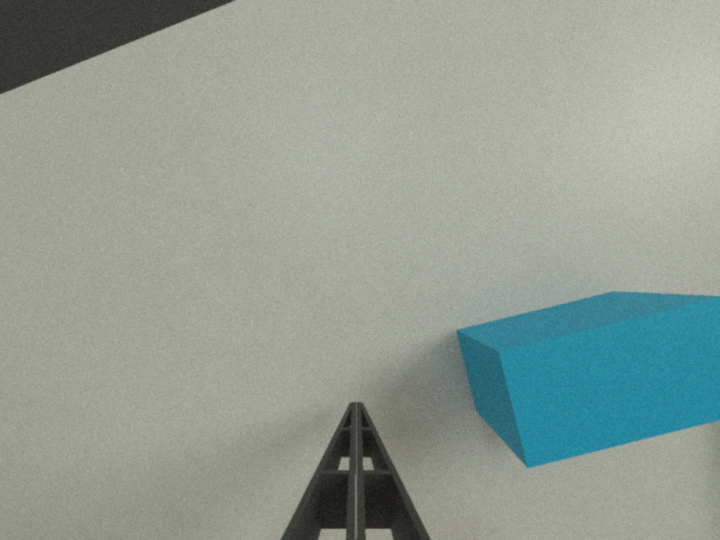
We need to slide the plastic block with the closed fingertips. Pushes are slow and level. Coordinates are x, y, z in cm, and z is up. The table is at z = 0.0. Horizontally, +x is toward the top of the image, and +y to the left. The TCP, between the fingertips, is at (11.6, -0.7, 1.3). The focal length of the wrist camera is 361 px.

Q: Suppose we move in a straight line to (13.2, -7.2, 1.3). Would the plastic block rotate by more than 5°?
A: No.
